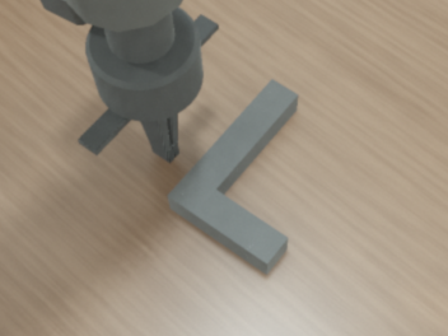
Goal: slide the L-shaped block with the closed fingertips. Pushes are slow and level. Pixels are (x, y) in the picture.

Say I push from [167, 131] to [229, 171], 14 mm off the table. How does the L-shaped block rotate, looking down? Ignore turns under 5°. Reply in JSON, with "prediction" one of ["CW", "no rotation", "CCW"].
{"prediction": "no rotation"}
